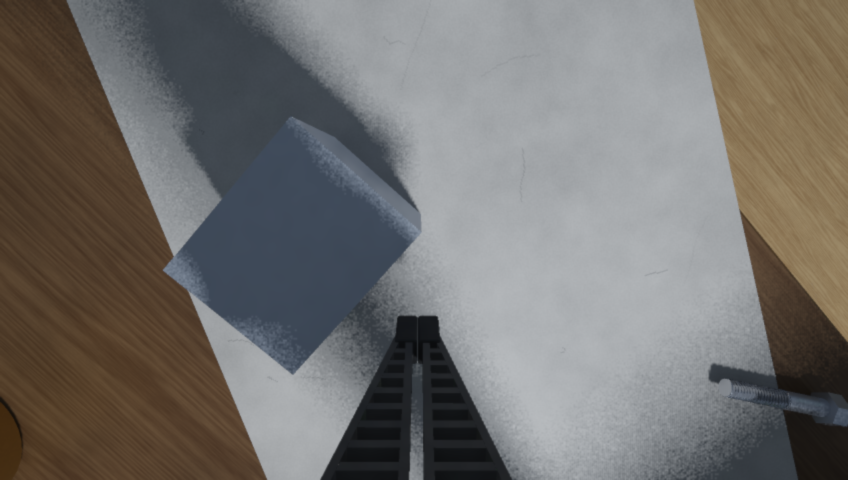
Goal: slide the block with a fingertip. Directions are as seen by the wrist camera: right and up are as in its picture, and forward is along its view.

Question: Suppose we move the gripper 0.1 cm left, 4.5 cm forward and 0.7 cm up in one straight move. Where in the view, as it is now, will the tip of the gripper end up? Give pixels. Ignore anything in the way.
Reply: (418, 297)

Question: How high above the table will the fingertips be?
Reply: -0.4 cm

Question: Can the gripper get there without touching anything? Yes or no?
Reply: No
